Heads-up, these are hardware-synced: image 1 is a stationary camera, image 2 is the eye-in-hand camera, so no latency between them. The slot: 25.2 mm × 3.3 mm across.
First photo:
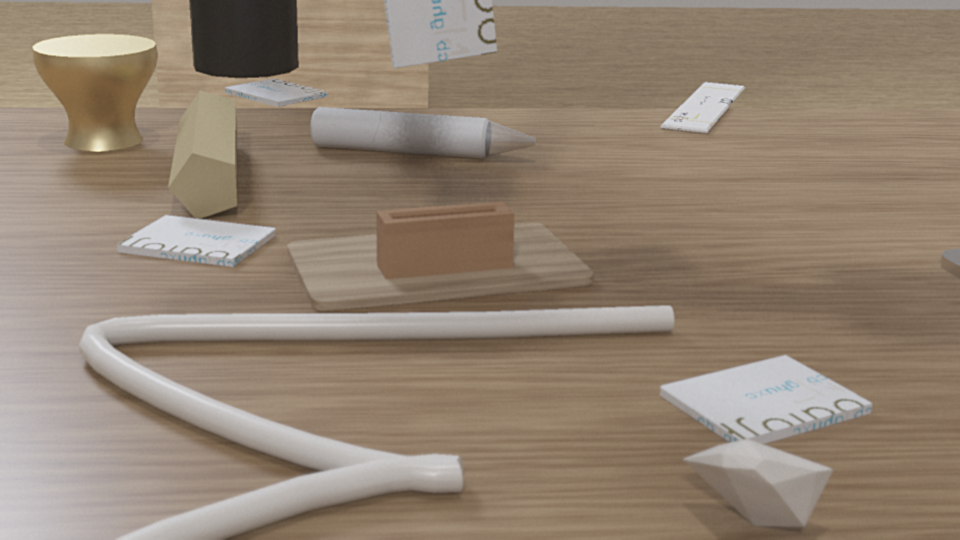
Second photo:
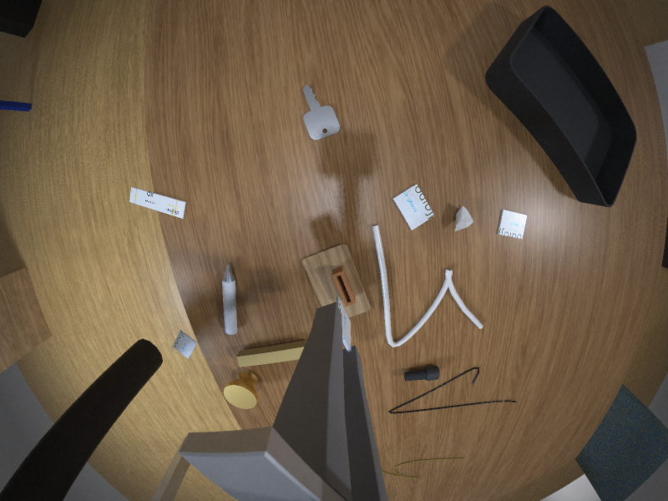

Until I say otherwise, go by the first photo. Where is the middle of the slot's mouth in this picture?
(445, 212)
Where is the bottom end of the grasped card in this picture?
(445, 59)
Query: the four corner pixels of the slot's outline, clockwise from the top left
(391, 213), (494, 206), (498, 210), (394, 218)
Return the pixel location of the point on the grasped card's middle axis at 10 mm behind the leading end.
(440, 15)
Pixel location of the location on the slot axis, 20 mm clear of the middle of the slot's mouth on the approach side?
(446, 129)
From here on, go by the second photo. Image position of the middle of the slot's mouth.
(344, 289)
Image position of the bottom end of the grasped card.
(343, 309)
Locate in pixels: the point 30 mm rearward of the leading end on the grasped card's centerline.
(342, 336)
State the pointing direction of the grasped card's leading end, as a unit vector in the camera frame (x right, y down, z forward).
[0.04, -0.37, 0.93]
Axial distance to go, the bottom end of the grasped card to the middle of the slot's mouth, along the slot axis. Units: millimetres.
35.9 mm
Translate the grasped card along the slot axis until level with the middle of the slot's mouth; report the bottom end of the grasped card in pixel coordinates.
(343, 290)
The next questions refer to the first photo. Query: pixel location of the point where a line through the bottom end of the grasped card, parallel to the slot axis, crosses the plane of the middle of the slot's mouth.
(443, 210)
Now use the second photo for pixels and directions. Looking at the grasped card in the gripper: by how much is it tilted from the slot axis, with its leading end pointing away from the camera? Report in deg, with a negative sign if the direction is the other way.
-7
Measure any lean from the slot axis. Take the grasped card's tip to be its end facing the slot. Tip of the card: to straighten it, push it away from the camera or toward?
Away
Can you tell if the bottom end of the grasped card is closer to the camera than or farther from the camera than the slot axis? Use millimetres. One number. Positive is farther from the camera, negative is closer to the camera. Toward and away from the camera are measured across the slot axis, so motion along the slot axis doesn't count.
0.5
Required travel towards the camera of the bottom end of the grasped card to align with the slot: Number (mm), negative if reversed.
0.5
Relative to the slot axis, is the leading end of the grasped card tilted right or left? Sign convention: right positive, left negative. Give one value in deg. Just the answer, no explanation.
1
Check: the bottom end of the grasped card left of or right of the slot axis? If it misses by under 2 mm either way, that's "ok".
ok
